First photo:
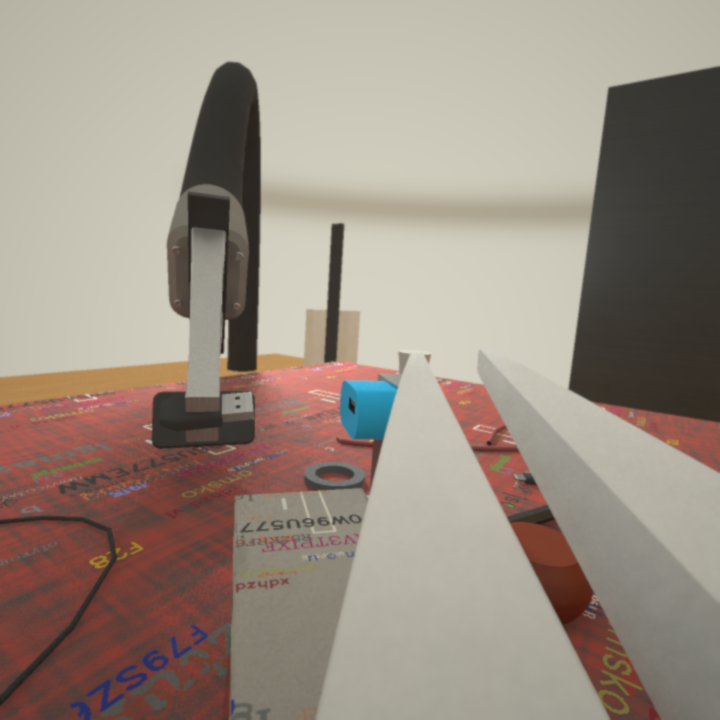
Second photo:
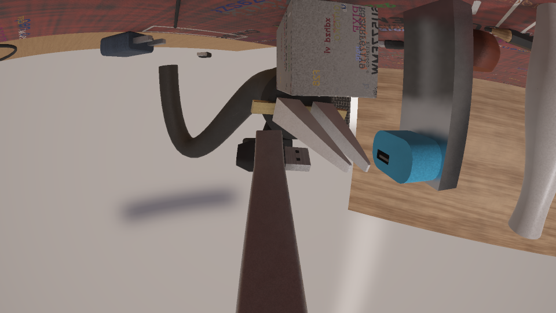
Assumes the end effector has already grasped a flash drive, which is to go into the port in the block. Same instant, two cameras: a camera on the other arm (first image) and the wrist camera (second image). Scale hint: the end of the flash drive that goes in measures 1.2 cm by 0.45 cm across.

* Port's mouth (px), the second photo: (382, 156)
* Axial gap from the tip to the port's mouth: 41.1 mm
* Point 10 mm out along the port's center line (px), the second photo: (366, 157)
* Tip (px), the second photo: (308, 159)
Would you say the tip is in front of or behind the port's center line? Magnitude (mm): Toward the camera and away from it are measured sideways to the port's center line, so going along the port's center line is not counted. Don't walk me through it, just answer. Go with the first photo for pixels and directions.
In front, 0.1 mm
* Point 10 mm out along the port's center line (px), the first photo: (328, 405)
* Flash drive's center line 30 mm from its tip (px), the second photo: (245, 155)
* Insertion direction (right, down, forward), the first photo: [0.97, 0.03, 0.24]
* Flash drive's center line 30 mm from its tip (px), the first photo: (172, 412)
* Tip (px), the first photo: (252, 405)
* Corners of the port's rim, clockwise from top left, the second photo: (377, 148), (389, 155), (388, 165), (376, 157)
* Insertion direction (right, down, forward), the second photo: [0.99, -0.04, 0.13]
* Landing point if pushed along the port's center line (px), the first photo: (351, 406)
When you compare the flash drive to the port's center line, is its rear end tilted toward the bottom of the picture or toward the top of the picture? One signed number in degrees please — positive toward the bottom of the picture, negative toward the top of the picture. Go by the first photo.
6
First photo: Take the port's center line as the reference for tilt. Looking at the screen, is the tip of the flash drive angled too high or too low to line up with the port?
Too high
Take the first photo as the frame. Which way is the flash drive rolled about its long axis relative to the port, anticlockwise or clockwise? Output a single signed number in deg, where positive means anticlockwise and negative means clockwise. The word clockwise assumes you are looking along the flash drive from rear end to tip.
-27
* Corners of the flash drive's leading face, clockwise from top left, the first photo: (251, 391), (253, 411), (253, 419), (252, 400)
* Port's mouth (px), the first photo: (351, 405)
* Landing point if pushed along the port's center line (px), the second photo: (382, 156)
